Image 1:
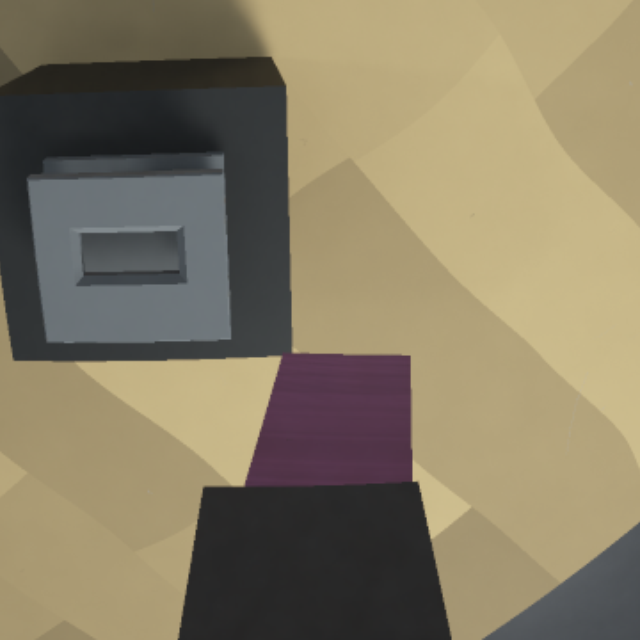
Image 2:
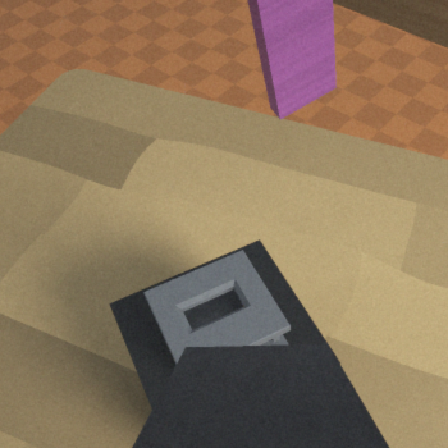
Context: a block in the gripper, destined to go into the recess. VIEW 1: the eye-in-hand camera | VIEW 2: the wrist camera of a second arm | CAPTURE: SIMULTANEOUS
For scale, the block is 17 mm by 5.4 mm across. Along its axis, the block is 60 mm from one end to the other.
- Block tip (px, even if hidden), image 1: (346, 369)
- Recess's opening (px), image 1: (128, 256)
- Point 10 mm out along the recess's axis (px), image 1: (122, 273)
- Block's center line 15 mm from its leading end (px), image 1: (338, 430)
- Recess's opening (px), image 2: (212, 305)
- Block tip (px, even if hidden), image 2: (303, 99)
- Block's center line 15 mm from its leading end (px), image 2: (296, 48)
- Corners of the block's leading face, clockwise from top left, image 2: (273, 109), (324, 80), (333, 89), (281, 119)
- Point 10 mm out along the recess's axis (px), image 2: (209, 291)
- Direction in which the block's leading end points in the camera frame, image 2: [0.19, 0.38, 0.90]
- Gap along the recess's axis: 68.2 mm
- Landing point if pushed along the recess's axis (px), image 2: (291, 252)
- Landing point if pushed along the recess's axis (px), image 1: (301, 219)
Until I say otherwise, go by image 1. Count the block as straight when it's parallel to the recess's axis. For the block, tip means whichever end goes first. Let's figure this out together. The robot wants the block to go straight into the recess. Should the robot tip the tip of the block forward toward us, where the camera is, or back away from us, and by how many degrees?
Back away from us, 2 degrees.
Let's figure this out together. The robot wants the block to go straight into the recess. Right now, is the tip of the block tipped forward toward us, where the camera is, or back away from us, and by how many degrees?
Forward toward us, 2 degrees.
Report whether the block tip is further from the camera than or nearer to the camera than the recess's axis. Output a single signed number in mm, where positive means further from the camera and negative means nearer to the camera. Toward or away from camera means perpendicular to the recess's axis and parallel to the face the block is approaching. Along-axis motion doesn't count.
-10.6
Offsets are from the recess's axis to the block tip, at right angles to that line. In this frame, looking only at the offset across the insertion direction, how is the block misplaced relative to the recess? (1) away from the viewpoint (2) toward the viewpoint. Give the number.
2
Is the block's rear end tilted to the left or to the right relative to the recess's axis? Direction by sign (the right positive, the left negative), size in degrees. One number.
-12
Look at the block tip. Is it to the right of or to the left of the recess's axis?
Right
